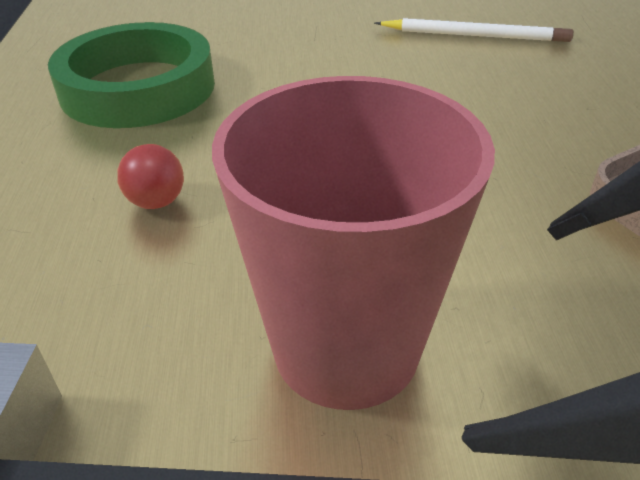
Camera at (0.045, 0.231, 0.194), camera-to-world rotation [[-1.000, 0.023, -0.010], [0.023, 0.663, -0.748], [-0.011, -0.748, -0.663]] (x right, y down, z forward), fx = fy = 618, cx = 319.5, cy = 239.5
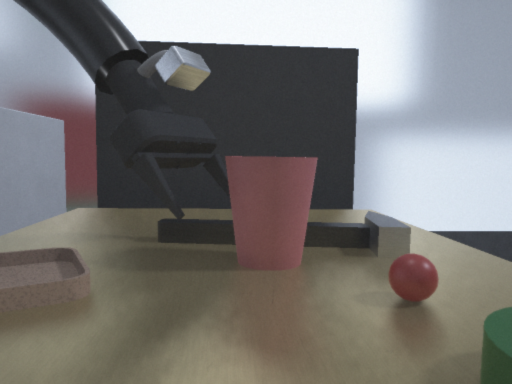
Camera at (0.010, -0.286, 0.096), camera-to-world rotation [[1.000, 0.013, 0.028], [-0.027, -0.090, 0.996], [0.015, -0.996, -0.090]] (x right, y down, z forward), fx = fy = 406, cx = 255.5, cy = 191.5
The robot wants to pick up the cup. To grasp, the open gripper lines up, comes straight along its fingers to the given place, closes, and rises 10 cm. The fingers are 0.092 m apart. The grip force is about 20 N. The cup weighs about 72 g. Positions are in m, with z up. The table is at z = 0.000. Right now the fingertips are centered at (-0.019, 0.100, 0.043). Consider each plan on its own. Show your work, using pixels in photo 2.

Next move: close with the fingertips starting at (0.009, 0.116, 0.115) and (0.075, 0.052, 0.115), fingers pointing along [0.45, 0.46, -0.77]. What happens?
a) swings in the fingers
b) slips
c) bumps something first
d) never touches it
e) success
Open fingertips: (244, 136) and (323, 133)
Their height above the table: 0.115 m
Way in: clear.
Between the pads: nothing. They close 0.023 m short of it.
Answer: d

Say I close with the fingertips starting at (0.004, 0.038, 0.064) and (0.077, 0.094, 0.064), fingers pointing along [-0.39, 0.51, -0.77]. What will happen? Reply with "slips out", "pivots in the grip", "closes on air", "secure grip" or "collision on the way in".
Open fingertips: (237, 195) and (315, 190)
Their height above the table: 0.064 m
Way in: clear.
The fingers overlap it by 0.042 m from their tips.
Width at the pads: 0.069 m
Once gripped, the pads press on it about 20° from head-on.
Weight: about 72 g
Center of mass: (270, 212)
The pads can hold that.
Answer: secure grip
